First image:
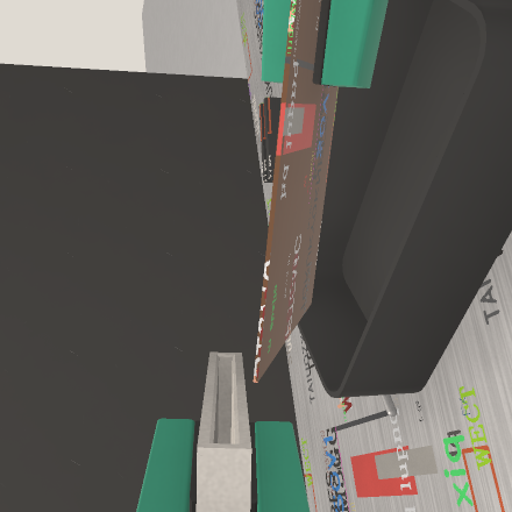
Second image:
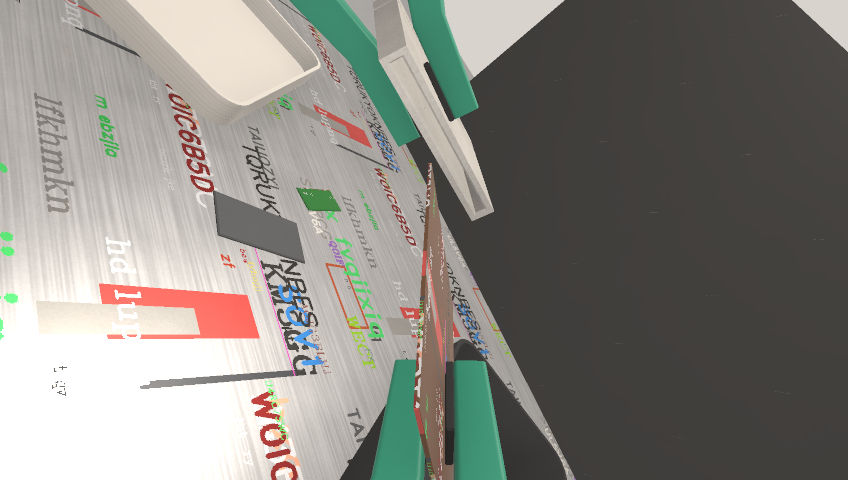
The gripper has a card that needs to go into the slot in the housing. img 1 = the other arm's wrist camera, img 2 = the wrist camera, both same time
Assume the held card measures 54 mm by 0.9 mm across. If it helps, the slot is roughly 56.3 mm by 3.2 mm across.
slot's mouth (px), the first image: [225, 387]
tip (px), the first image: [287, 336]
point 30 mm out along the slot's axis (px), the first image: [227, 231]
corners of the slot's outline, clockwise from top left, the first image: [219, 354], [232, 354], [235, 442], [213, 441]
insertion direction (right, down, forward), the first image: [-0.01, 0.99, 0.10]
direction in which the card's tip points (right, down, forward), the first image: [-0.06, 0.95, 0.29]
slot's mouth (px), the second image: [443, 145]
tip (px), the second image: [441, 239]
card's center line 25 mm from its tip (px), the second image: [441, 289]
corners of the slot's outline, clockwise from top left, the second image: [391, 63], [402, 57], [485, 209], [475, 213]
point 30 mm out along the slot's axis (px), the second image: [460, 212]
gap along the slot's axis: 4.6 mm
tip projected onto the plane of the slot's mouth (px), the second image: [439, 230]
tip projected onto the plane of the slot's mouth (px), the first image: [286, 355]

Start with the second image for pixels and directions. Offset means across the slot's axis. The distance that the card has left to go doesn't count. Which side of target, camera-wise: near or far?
Far.

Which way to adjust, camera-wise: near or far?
Near.

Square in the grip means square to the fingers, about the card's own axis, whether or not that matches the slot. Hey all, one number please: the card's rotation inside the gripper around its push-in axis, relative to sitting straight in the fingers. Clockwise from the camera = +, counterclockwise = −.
-8°

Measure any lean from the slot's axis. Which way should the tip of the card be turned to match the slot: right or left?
Left

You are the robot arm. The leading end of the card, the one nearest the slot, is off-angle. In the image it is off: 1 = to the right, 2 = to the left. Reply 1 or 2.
1

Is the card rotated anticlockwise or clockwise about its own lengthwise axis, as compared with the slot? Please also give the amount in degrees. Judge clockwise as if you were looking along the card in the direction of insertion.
18° clockwise

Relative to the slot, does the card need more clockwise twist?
No.

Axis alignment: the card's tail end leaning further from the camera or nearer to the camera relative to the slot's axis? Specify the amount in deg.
10° nearer

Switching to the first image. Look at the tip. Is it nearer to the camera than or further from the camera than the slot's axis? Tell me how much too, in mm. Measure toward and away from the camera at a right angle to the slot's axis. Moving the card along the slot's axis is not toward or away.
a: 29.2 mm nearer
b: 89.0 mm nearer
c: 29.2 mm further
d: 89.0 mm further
c

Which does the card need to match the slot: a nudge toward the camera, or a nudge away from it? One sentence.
It needs a nudge toward the camera.
